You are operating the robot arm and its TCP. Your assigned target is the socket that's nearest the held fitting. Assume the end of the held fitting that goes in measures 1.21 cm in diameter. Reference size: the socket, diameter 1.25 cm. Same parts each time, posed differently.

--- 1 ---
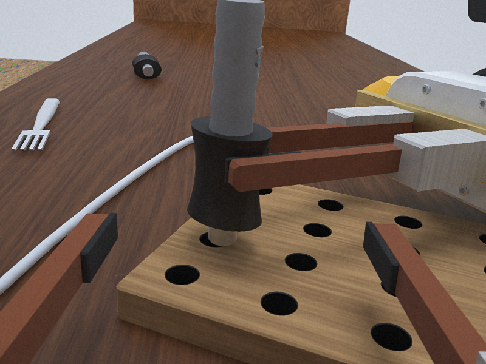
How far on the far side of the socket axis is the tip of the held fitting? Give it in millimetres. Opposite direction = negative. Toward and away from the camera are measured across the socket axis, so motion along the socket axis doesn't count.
-2.9

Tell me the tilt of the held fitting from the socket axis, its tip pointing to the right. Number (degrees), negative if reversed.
-1

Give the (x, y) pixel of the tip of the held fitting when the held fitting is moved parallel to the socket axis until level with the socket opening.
(222, 242)

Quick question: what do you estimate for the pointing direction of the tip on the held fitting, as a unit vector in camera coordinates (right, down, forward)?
[-0.09, 0.90, 0.44]

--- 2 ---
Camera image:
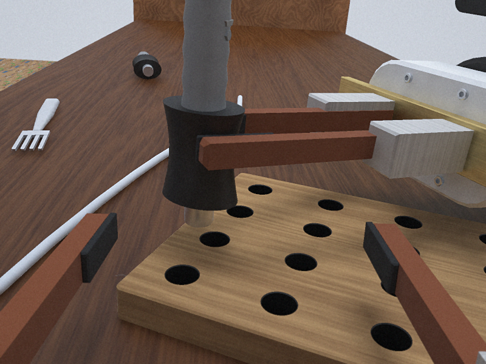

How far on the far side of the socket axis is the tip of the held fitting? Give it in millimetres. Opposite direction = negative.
-2.3

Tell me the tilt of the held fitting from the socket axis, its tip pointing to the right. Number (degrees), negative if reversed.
-1

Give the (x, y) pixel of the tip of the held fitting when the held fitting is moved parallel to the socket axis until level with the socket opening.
(197, 241)

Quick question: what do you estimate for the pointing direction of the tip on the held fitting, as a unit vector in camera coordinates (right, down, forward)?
[-0.08, 0.91, 0.41]
